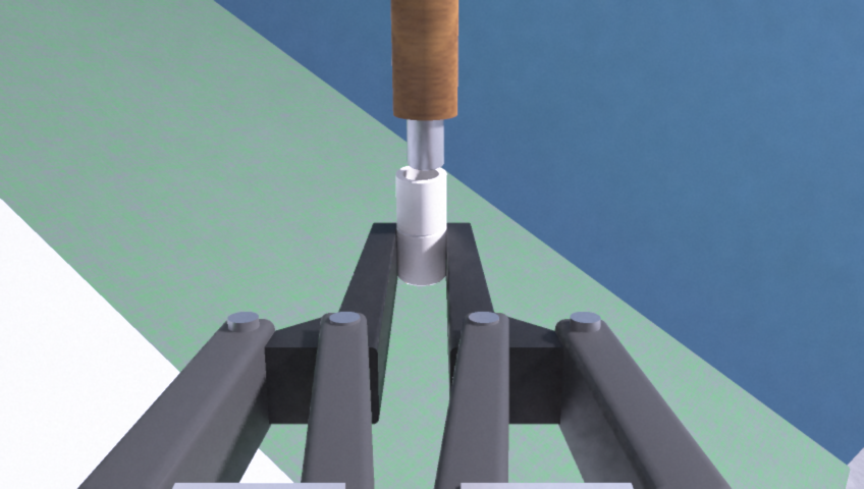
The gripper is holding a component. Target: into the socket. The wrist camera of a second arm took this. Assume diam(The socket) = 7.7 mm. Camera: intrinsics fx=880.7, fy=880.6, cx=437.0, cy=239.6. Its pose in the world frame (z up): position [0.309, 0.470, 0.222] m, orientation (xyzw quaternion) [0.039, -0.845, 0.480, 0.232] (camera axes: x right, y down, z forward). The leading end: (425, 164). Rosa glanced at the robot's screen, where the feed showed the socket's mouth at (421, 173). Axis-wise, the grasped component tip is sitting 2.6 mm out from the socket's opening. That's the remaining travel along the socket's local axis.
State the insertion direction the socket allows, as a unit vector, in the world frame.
[-0.41, 0.13, -0.90]

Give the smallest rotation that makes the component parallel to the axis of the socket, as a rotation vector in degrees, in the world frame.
[0, 0, 0]

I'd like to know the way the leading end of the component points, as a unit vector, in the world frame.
[-0.41, 0.13, -0.90]

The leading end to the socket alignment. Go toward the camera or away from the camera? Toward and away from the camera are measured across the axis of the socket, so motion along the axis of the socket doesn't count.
Away

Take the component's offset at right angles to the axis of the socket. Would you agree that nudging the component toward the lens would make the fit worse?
Yes

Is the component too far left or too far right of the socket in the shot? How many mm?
Right, 1.0 mm

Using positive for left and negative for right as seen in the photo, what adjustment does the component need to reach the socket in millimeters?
+1.0 mm

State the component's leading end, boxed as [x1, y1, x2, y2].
[407, 158, 443, 170]

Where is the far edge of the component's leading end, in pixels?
(425, 158)

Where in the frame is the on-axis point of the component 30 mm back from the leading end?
(424, 16)

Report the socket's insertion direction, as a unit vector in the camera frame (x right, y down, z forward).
[0.00, 0.90, 0.43]

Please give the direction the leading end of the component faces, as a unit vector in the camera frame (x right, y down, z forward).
[0.00, 0.90, 0.43]

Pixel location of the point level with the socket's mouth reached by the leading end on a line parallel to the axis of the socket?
(425, 175)

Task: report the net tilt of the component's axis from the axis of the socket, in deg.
0°
